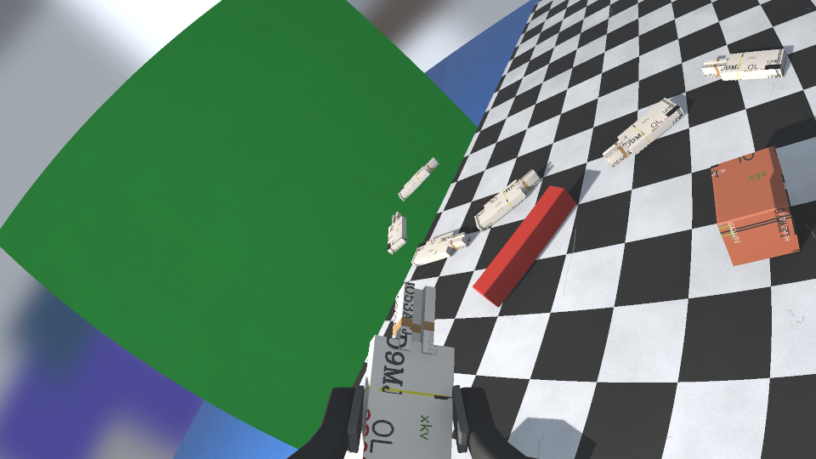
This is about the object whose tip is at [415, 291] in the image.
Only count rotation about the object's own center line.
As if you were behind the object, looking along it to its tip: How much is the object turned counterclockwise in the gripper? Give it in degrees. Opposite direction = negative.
-17

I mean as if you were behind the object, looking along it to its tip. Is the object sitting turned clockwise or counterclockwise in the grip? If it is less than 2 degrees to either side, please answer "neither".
clockwise

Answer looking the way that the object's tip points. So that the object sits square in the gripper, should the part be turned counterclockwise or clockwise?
counterclockwise
